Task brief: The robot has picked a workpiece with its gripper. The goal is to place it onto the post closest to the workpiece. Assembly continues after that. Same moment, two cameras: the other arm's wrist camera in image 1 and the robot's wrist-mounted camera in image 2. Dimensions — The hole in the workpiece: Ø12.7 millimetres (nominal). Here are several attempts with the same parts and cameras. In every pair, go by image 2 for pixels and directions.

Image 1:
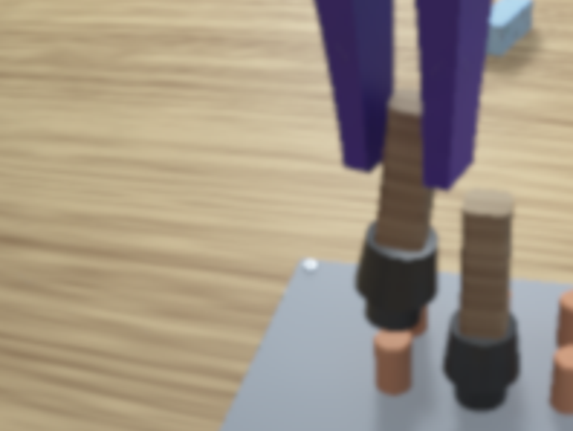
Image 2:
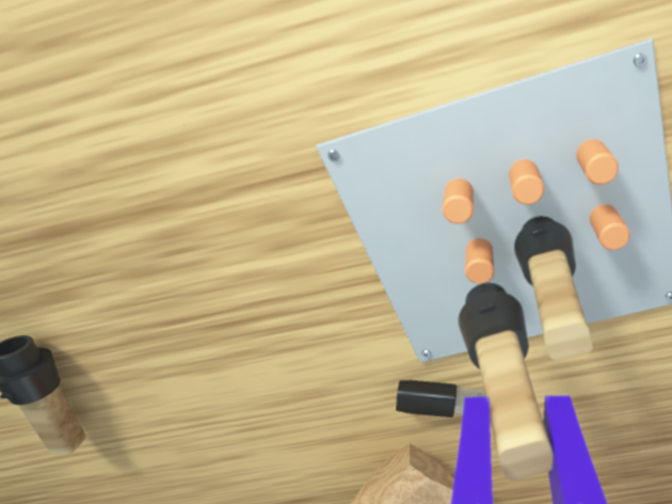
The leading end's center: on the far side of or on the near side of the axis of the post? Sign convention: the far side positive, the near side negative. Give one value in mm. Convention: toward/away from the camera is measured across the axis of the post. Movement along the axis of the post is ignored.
4.3

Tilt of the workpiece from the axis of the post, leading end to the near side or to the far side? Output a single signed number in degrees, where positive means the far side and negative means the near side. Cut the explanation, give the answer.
1

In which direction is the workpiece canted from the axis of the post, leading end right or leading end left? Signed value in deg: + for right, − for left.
-7
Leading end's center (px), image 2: (486, 300)
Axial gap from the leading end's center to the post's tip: 12.9 mm

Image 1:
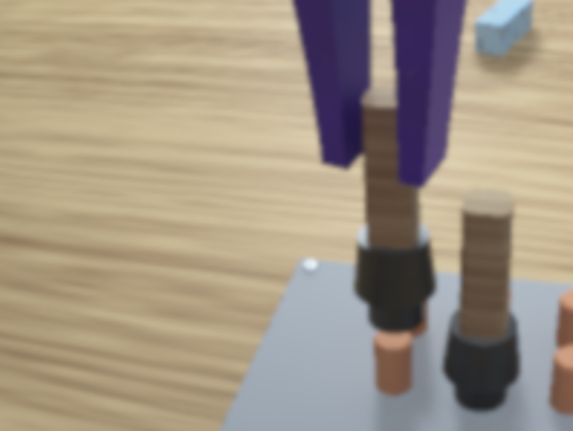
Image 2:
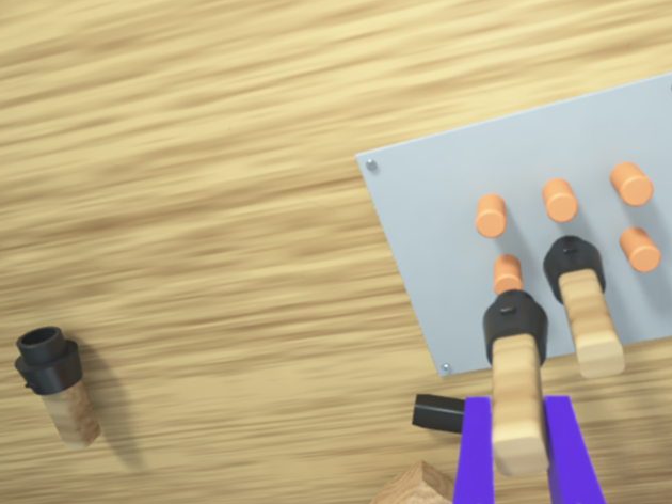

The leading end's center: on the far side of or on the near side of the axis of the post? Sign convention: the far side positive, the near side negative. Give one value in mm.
2.4

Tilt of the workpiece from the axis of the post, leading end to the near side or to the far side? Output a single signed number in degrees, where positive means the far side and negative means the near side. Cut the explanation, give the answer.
2

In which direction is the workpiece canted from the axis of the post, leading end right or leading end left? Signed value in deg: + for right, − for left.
1
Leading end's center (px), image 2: (514, 307)
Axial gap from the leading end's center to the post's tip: 10.2 mm

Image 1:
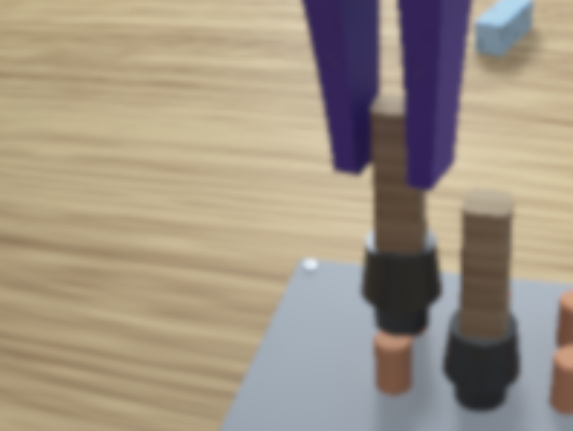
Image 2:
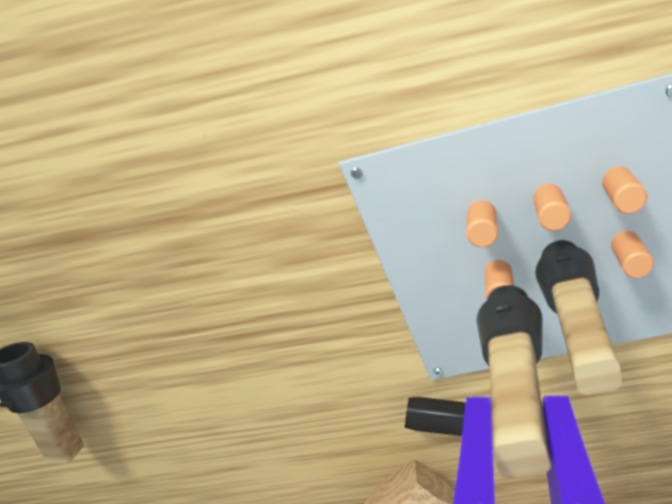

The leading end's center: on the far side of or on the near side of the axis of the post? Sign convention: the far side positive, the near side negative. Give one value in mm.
-1.1

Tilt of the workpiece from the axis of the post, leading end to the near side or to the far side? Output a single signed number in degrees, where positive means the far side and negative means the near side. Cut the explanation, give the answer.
2

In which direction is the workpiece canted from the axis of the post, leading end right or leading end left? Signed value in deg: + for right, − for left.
0
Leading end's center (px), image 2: (507, 302)
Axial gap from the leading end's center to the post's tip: 6.3 mm

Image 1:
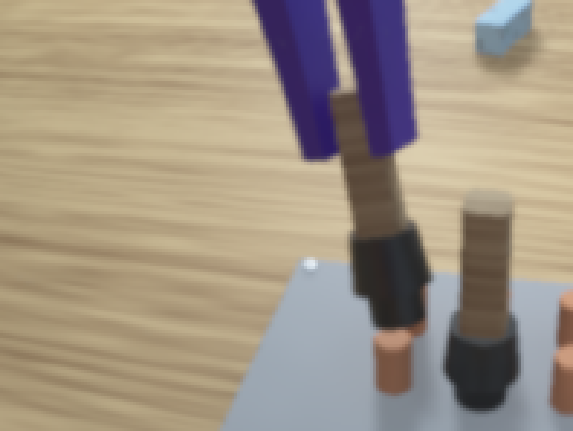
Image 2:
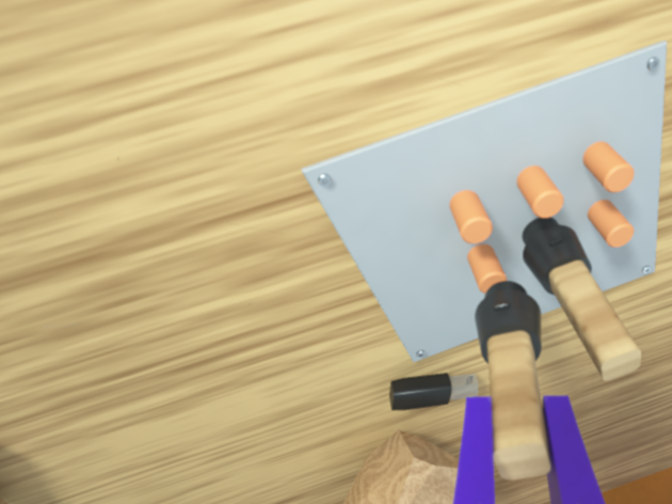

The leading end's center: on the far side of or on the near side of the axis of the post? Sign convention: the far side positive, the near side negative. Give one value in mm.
1.1

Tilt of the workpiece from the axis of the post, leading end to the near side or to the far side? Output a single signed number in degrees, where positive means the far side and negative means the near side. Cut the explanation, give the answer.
16

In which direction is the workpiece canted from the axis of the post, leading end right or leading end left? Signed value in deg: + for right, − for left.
11
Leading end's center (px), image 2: (506, 298)
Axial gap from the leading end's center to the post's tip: 8.0 mm

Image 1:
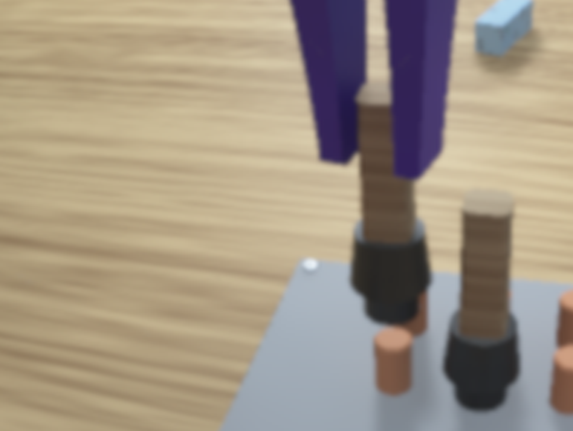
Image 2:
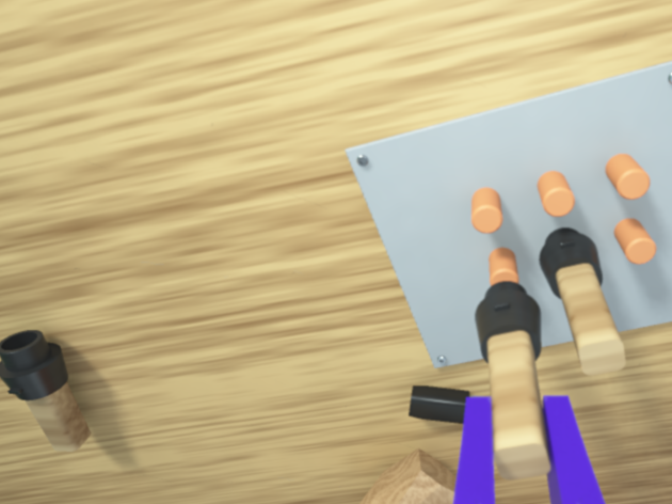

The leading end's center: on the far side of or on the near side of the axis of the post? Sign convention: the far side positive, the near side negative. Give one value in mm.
0.0

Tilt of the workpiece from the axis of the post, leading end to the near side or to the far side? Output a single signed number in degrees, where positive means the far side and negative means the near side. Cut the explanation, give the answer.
0

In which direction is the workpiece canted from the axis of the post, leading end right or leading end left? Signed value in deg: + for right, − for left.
0
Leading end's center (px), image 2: (506, 298)
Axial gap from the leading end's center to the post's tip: 10.9 mm
